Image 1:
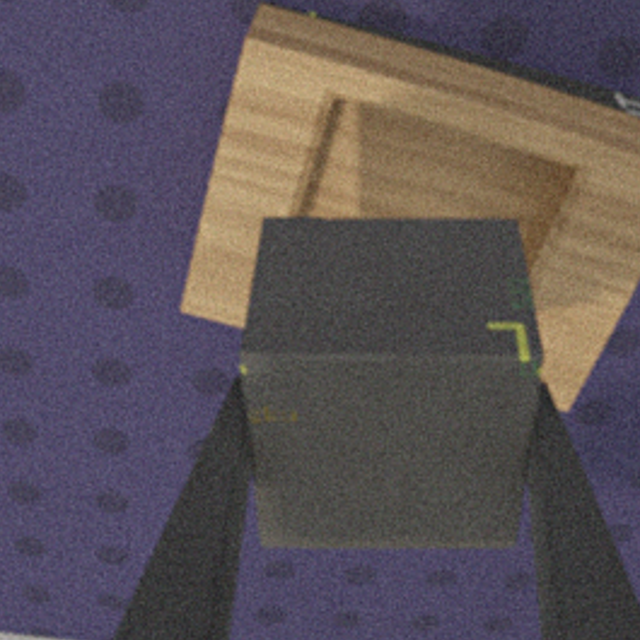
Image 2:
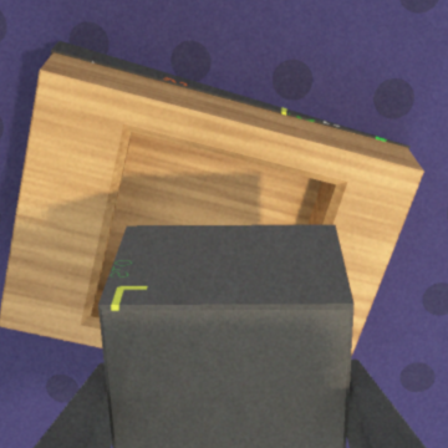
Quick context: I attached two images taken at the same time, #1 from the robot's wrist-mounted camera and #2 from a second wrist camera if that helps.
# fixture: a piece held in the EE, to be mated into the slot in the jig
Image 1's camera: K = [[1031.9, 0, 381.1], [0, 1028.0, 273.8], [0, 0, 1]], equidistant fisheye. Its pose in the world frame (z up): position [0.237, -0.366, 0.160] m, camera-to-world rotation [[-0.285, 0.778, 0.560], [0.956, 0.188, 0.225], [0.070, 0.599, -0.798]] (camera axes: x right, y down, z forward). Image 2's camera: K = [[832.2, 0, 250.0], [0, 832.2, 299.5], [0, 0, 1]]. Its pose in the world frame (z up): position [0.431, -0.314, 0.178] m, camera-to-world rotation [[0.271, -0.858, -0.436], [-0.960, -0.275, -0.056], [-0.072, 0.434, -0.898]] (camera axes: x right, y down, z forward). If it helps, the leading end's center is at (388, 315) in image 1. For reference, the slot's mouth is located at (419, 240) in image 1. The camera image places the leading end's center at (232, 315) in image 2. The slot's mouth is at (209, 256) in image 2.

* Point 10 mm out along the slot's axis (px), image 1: (418, 268)
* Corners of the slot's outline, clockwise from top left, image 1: (332, 100), (579, 173), (492, 360), (272, 302)
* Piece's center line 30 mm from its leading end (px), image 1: (390, 431)
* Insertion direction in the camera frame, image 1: [0.05, -0.57, 0.82]
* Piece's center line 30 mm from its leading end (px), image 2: (229, 390)
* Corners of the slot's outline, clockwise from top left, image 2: (130, 134), (337, 187), (277, 360), (89, 320)
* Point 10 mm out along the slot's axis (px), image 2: (209, 273)
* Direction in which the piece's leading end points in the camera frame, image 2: [0.00, -0.45, 0.89]
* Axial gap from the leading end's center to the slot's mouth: 27.9 mm
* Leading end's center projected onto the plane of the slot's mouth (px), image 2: (229, 261)
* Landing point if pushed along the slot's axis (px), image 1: (394, 233)
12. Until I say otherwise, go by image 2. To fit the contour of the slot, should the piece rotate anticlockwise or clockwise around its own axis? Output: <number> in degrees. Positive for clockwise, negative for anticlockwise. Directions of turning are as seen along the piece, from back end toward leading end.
16
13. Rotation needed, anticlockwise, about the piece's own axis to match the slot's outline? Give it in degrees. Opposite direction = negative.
-16
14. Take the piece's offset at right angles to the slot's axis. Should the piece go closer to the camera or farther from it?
Closer
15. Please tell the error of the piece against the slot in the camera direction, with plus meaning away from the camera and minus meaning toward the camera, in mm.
+1.7 mm
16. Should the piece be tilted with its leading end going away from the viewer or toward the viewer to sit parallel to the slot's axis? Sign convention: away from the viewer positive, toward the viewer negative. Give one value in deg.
-1
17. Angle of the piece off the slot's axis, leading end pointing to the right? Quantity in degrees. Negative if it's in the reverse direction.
3
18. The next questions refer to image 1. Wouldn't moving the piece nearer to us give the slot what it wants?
No
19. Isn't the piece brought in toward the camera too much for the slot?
Yes
